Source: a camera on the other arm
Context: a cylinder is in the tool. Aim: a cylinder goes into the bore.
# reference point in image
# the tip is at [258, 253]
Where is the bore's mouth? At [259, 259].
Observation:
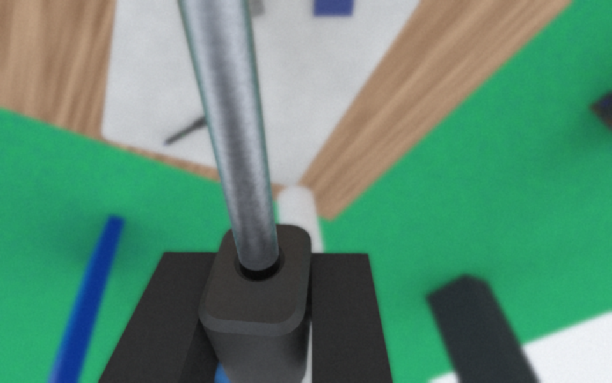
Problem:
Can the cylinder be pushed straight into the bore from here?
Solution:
Yes. It's lined up and straight, so slide it straight in.

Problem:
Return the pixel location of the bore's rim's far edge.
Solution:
[256, 243]

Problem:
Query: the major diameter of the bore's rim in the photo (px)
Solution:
42 px

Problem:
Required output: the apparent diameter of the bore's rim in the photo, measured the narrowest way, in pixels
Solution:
34 px

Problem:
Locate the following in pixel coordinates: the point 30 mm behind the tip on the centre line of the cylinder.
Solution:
[229, 88]

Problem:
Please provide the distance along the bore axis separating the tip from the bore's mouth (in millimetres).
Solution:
2 mm

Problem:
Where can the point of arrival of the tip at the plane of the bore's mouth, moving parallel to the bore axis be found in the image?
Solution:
[259, 259]
